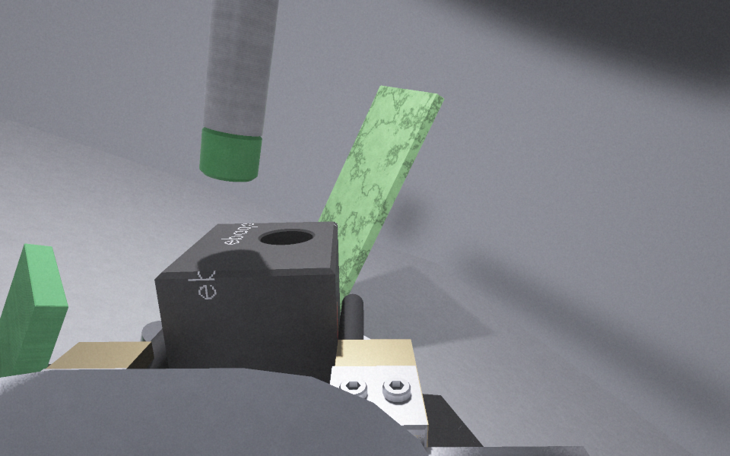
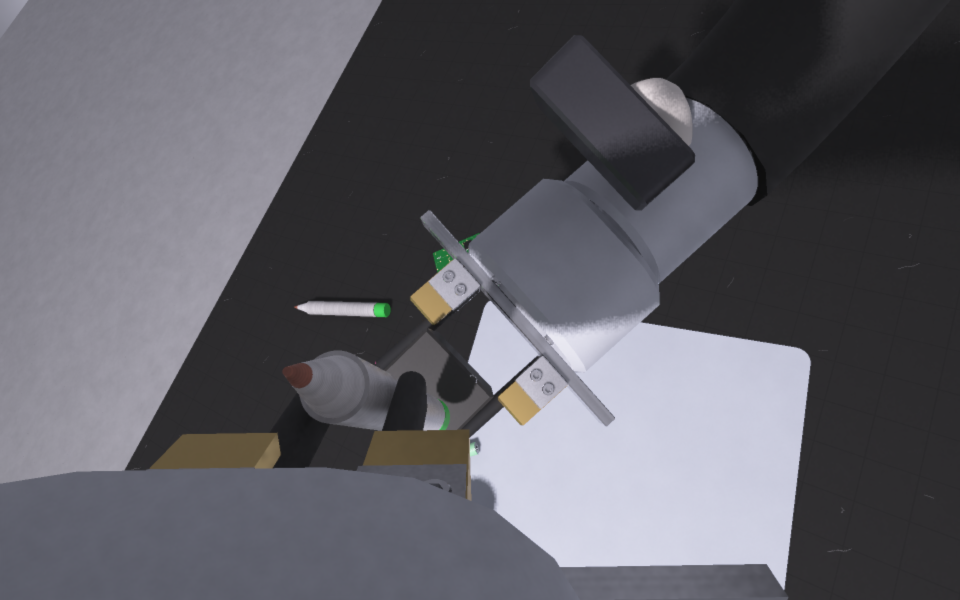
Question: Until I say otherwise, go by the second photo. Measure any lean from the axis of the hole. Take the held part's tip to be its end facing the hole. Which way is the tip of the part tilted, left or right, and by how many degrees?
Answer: Right, 6 degrees

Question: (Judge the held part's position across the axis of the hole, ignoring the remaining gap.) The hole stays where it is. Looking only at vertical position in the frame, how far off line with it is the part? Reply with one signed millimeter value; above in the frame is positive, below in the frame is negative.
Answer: -5 mm

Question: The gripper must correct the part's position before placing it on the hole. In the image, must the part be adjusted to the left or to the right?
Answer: To the left

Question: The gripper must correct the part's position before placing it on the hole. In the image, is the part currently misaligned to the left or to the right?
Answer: To the right

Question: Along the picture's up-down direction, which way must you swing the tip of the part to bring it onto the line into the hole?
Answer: Upward

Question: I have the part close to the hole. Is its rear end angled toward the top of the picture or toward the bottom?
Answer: Top
